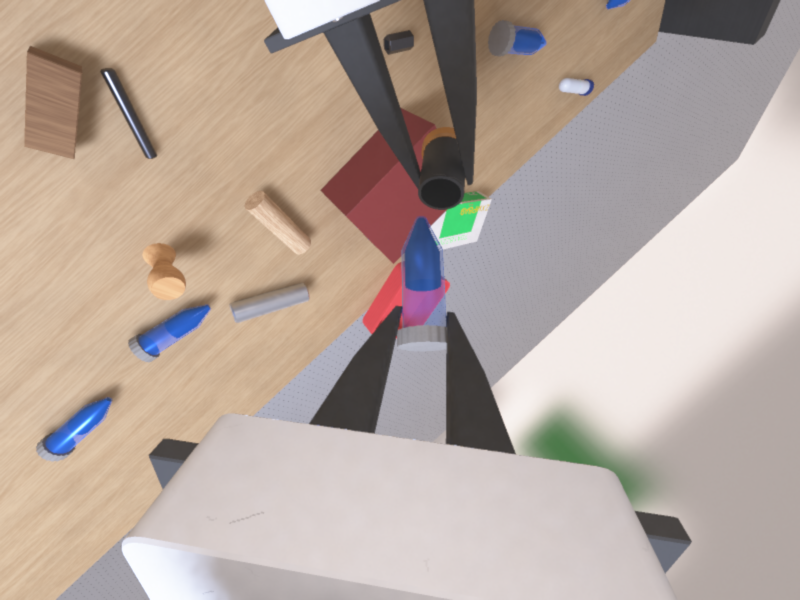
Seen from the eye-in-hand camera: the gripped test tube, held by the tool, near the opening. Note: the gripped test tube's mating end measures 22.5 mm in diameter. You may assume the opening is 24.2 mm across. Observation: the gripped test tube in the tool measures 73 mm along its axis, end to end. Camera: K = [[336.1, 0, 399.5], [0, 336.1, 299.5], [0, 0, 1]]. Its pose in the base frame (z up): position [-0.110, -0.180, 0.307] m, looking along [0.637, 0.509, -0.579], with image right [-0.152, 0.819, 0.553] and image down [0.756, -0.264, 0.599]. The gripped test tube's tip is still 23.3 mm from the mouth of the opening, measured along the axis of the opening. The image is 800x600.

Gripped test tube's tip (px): [421, 218]
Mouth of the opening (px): [440, 194]
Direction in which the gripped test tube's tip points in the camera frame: [-0.01, -0.95, 0.30]
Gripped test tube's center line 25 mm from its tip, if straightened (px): [415, 255]
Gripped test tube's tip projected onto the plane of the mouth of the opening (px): [425, 187]
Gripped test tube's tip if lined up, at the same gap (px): [437, 224]
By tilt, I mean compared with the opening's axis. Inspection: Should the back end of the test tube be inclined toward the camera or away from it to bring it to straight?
The back end should be inclined 8° toward the camera.
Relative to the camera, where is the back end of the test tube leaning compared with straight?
Away from the camera
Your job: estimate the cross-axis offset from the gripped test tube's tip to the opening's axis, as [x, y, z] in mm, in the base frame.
[2.6, 8.6, 5.3]
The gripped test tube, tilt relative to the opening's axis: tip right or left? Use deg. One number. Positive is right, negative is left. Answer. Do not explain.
-8
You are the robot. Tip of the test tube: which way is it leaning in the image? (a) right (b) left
b
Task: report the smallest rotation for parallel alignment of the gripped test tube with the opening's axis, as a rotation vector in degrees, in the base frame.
[8, -3, -8]
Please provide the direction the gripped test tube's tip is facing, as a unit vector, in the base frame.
[-0.52, 0.40, -0.75]
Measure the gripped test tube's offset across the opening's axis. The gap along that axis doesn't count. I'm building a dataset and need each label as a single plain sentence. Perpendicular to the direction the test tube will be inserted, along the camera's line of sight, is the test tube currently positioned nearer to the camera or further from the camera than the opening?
It is positioned nearer to the camera.
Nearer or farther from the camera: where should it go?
farther
